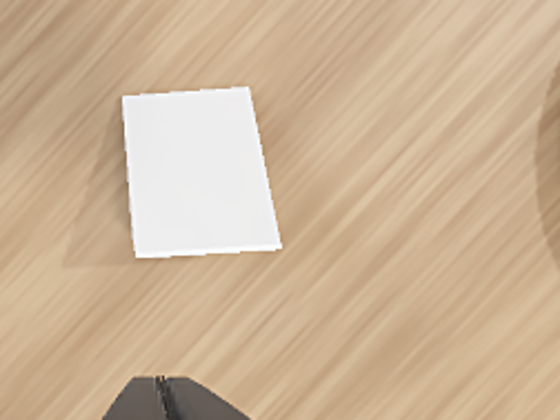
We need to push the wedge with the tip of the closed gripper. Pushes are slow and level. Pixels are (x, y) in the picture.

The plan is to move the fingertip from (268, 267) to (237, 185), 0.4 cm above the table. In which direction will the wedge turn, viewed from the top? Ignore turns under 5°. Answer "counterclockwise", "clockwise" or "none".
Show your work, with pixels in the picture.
In the picture, it goes mostly up.
The center of mass is at (195, 186). Projected to the push's height, it's at (192, 183).
The push's line passes right of the center of mass.
Pushing up, right of the center of mass, turns it counterclockwise.
Answer: counterclockwise
